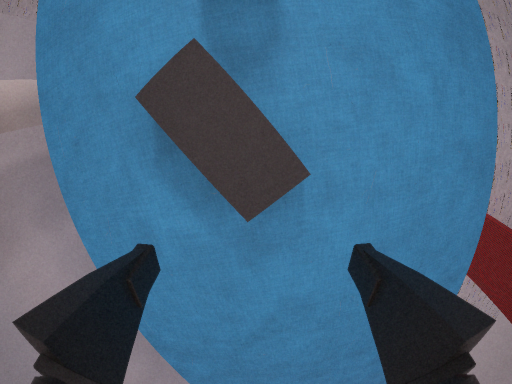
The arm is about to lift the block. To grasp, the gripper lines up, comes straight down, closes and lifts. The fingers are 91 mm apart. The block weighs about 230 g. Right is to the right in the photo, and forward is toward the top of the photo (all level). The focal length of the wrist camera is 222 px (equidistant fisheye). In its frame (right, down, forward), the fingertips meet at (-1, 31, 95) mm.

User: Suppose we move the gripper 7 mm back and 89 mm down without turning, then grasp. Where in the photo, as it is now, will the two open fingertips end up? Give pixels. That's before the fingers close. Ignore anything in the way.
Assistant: (199, 200) and (308, 200)

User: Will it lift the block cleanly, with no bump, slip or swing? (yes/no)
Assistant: no

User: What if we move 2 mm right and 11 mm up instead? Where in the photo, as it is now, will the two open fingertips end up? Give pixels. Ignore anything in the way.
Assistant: (152, 273) and (362, 272)

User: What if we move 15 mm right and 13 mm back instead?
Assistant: (191, 280) and (370, 274)

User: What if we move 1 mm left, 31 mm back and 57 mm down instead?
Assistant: (192, 246) and (313, 246)

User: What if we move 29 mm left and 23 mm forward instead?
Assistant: (97, 212) and (295, 216)
